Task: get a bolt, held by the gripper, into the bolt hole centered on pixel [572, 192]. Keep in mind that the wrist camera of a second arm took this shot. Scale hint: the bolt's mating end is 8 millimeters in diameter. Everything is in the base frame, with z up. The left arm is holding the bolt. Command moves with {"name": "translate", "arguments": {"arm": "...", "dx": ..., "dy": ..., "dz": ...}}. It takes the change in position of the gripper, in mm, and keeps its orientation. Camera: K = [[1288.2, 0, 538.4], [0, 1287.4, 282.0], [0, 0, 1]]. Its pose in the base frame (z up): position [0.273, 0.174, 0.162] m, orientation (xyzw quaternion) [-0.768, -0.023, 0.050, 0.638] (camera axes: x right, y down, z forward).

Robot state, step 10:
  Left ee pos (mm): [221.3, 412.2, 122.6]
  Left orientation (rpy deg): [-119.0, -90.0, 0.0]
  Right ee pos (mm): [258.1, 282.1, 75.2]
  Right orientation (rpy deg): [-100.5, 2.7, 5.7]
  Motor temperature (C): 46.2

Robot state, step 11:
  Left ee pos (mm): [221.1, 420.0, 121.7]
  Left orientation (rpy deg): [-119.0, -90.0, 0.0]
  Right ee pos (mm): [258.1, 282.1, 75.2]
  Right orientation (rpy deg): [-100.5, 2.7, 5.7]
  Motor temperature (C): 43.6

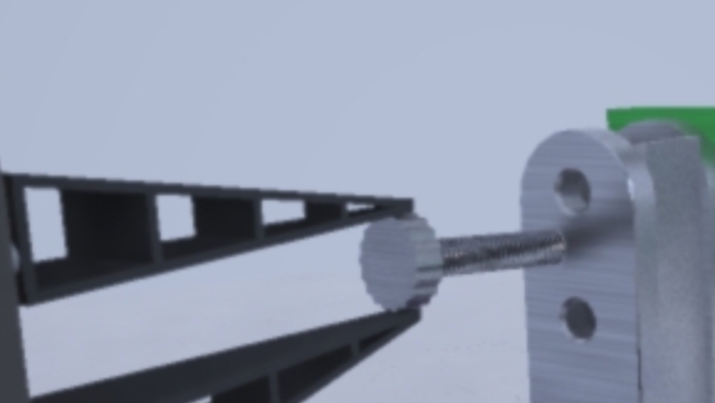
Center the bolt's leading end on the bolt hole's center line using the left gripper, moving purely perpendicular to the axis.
{"name": "translate", "arguments": {"arm": "left", "dx": 4.0, "dy": -2.9, "dz": 12.0}}
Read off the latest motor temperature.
43.6 C
